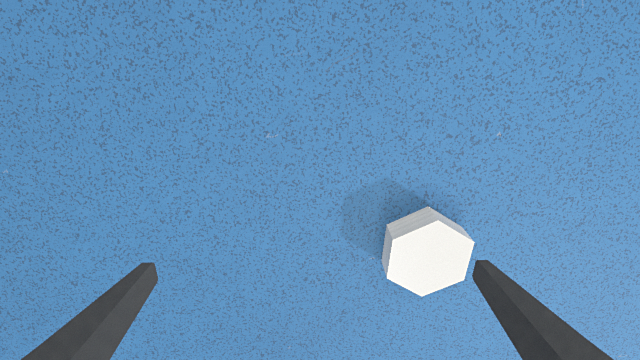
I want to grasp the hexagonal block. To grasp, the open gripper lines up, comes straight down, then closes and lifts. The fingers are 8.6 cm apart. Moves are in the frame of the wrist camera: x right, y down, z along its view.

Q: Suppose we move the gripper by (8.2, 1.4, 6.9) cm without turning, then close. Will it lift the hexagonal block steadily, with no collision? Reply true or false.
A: false
